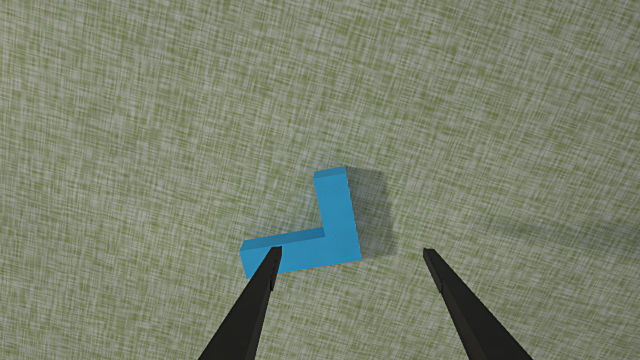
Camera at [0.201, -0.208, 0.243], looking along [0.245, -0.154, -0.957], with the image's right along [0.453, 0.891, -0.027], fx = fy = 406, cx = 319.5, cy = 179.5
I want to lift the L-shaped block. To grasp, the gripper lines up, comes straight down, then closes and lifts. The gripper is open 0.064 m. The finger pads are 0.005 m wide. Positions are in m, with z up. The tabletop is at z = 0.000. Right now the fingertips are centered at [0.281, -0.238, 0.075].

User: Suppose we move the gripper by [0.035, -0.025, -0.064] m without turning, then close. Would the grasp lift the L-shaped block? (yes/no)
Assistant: no
